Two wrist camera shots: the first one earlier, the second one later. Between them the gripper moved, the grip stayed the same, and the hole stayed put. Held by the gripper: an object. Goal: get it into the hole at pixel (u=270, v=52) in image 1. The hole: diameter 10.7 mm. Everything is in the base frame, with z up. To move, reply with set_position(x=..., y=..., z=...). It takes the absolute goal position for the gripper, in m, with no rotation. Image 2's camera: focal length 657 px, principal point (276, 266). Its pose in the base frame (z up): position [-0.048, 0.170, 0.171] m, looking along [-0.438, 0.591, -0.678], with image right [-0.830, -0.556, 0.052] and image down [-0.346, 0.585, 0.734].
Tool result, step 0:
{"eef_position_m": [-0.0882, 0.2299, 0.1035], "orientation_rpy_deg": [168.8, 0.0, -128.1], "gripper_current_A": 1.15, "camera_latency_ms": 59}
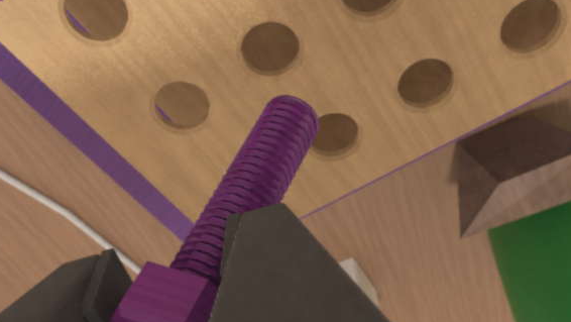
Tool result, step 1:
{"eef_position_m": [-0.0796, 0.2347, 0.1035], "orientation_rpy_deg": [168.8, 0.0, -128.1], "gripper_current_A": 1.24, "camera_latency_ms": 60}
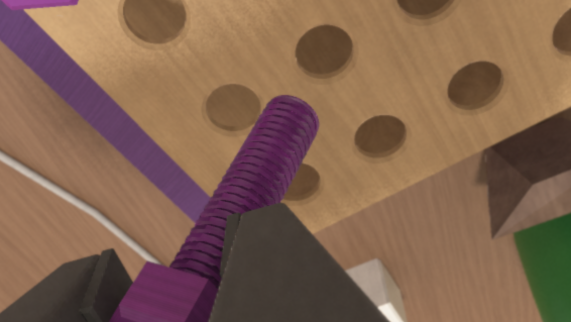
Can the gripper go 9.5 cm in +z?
set_position(x=-0.0796, y=0.2347, z=0.1985)
